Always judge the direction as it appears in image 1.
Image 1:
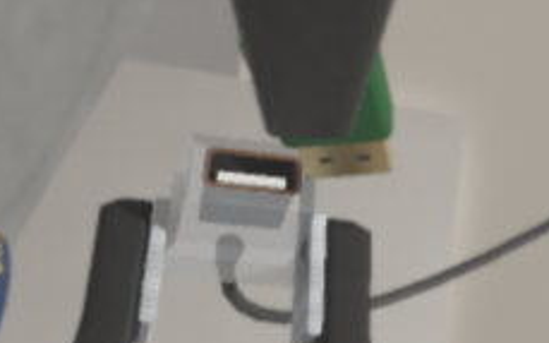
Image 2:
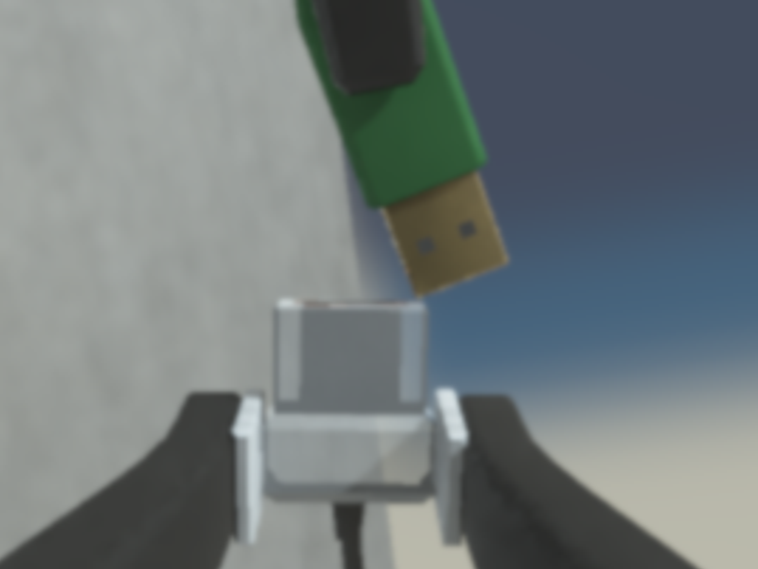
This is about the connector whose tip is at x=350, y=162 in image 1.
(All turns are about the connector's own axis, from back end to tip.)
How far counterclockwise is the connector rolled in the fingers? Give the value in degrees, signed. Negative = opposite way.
-0.4

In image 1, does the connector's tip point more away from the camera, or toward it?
away
